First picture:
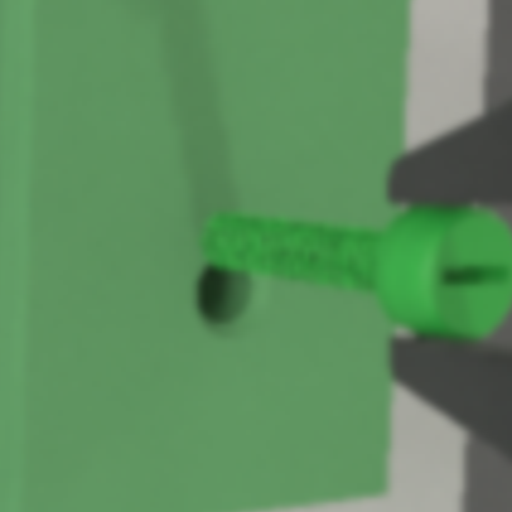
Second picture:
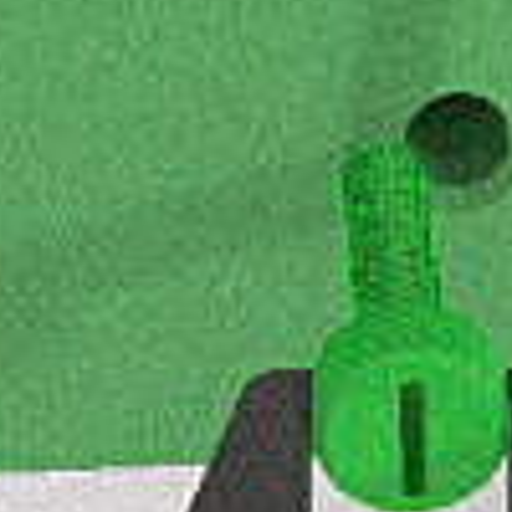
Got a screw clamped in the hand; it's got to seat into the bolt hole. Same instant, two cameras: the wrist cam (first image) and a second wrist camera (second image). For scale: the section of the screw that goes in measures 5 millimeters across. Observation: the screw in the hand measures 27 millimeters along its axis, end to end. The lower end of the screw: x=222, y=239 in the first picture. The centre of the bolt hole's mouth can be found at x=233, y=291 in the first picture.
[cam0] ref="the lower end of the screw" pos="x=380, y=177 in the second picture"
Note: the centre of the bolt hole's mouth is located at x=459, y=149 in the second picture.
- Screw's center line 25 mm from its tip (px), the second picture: x=411, y=419
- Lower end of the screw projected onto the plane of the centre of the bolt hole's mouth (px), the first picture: x=221, y=239
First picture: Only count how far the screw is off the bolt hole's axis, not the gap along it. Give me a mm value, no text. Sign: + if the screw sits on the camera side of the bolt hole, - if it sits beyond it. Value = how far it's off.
2.3
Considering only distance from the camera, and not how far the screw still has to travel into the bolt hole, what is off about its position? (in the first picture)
It is too close to the camera
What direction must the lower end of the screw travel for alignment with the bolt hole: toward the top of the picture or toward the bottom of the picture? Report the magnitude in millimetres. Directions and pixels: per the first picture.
Down, 4.3 mm
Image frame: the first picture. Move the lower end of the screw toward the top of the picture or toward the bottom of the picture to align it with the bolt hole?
Down
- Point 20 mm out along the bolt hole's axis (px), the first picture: x=412, y=325
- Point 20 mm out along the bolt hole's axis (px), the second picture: x=496, y=332
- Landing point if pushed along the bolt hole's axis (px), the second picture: x=380, y=175
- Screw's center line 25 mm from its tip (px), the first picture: x=456, y=272
